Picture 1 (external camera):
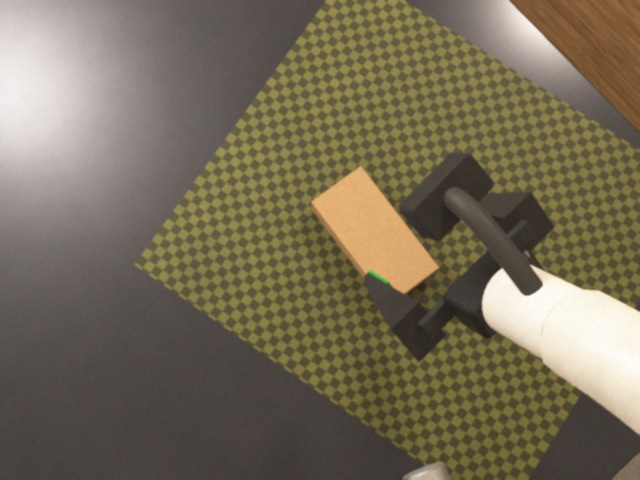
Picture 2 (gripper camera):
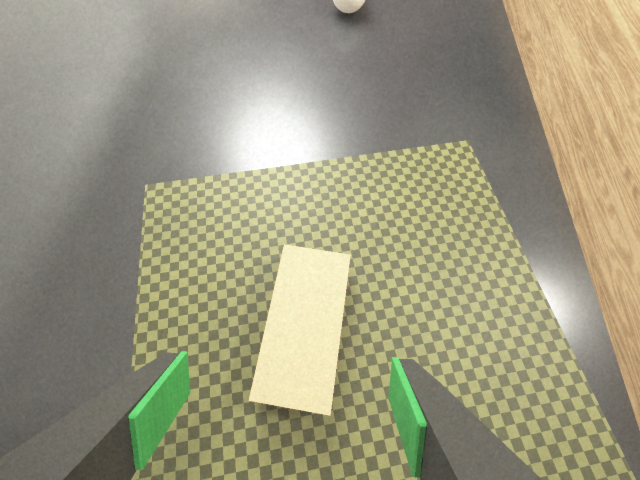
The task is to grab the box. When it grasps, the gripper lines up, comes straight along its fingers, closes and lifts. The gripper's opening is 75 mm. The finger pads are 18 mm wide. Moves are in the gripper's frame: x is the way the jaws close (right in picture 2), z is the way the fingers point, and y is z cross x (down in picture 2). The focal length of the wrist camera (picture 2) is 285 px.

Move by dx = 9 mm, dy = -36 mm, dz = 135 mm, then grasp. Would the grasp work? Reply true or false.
false

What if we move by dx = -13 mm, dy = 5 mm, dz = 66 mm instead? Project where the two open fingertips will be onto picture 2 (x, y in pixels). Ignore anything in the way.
(218, 306) and (341, 310)

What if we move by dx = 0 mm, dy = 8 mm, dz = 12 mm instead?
(204, 370) and (381, 375)

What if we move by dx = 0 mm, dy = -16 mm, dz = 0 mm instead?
(186, 333) and (393, 339)
